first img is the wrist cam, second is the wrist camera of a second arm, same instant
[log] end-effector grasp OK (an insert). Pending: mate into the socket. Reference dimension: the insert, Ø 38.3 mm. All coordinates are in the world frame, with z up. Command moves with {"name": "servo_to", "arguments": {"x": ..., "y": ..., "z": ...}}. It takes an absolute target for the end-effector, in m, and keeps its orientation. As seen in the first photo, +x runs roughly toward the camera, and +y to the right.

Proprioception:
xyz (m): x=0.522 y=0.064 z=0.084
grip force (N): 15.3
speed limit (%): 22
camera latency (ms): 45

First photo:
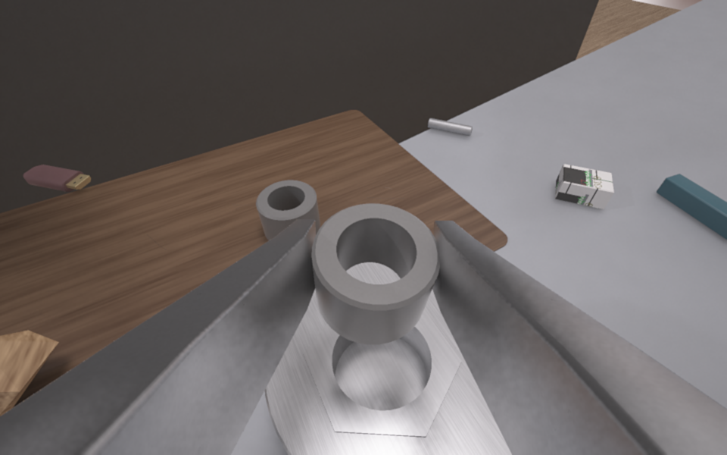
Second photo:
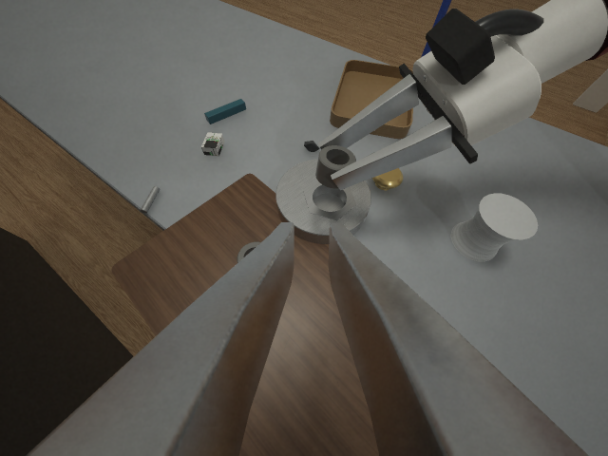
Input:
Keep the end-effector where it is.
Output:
{"name": "servo_to", "arguments": {"x": 0.522, "y": 0.064, "z": 0.084}}
